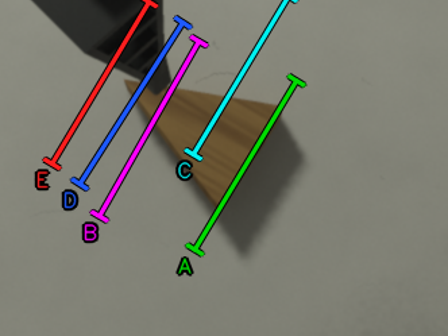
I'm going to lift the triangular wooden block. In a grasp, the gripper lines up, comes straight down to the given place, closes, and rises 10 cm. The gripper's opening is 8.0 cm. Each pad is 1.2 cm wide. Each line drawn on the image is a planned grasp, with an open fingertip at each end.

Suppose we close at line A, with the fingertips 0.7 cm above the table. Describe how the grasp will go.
It's held firmly, and lifts cleanly.
